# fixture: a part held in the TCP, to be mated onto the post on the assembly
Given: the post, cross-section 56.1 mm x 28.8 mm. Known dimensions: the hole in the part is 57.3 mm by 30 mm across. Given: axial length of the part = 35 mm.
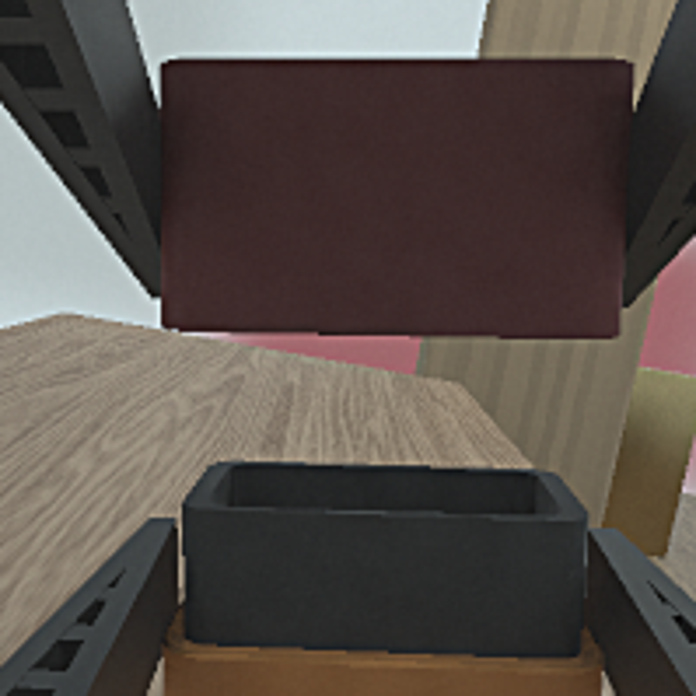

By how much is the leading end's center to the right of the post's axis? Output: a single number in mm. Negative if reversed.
0.0

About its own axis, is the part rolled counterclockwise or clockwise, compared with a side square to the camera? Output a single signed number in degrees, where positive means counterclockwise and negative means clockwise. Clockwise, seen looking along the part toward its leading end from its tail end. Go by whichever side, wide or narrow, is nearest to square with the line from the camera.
+0.8
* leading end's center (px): (386, 325)
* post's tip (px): (382, 487)
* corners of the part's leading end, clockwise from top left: (150, 331), (200, 313), (574, 319), (632, 341)
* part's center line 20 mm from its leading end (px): (389, 186)
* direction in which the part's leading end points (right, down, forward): [-0.01, 0.99, 0.13]
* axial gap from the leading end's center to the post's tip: 24.3 mm
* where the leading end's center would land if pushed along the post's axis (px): (382, 487)
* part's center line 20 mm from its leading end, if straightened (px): (389, 186)
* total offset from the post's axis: 0.0 mm
